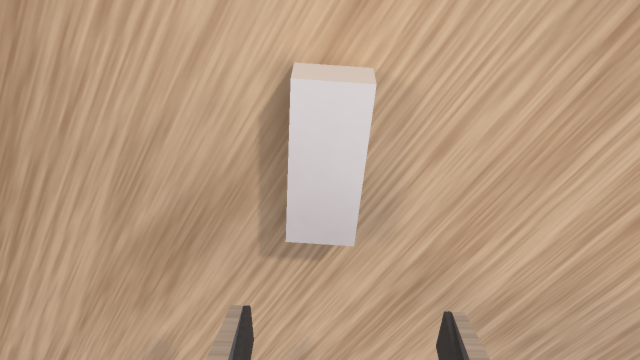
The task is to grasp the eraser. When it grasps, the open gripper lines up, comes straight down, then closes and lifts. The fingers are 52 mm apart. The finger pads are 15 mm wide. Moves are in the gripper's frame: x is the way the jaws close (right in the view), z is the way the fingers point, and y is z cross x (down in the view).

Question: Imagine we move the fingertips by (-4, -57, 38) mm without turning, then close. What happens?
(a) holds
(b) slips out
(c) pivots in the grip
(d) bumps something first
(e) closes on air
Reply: a

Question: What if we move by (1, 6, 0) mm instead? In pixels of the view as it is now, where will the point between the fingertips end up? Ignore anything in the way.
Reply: (348, 339)
